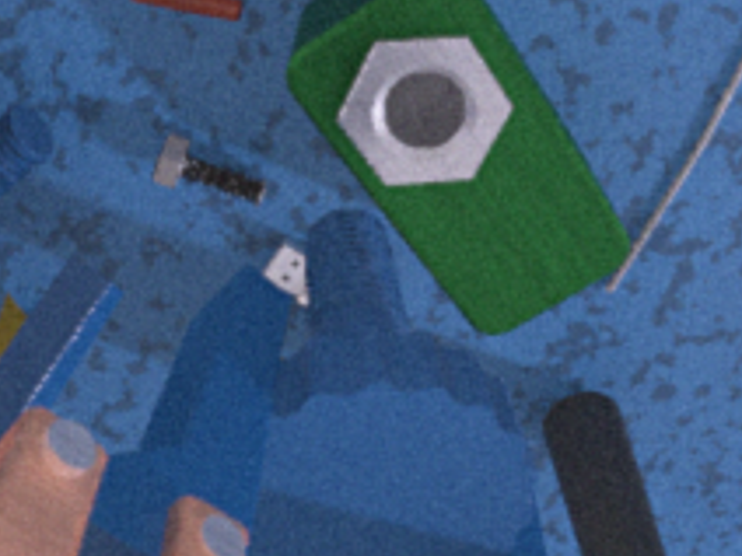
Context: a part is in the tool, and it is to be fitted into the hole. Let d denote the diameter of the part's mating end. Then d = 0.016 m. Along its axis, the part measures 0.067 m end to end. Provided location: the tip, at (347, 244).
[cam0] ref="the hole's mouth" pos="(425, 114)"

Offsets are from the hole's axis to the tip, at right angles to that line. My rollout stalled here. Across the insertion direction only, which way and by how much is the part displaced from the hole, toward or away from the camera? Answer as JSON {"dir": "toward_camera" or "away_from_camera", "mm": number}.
{"dir": "away_from_camera", "mm": 13.2}

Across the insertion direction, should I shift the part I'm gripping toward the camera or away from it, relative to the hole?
I should shift it toward the camera.

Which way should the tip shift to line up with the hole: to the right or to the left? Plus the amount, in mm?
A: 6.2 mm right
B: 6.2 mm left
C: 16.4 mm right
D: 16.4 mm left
C

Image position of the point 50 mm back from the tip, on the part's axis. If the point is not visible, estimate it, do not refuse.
(368, 422)

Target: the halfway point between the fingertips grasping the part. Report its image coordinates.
(369, 402)

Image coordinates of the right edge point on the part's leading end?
(387, 241)

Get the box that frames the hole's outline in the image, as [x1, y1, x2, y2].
[382, 74, 467, 153]

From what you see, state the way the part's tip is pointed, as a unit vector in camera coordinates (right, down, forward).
[-0.17, -0.44, 0.88]

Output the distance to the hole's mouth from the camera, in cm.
18.1 cm

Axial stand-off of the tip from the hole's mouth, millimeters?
28.2 mm

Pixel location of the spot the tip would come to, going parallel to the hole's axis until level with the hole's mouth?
(349, 177)

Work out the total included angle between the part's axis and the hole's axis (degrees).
4 deg
